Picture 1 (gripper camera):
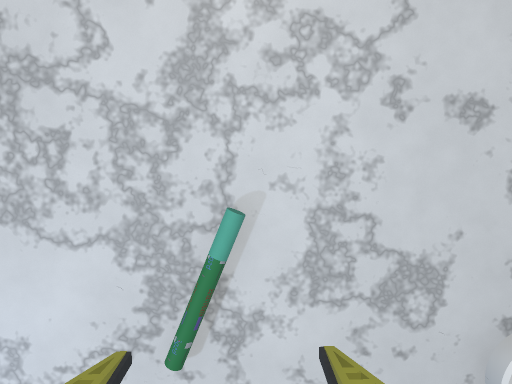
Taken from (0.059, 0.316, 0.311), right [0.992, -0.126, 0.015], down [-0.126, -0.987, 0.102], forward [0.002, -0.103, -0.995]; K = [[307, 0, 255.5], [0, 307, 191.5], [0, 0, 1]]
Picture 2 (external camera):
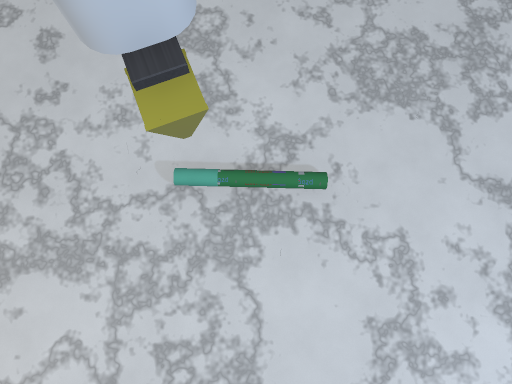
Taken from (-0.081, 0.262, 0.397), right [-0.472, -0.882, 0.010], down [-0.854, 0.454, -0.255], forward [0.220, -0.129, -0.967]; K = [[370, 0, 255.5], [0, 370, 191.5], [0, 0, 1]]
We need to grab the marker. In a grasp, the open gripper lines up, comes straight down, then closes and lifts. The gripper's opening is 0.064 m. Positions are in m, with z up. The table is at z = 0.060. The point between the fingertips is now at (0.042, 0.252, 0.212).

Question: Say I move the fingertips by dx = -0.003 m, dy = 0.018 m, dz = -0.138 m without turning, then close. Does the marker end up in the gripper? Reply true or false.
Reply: false
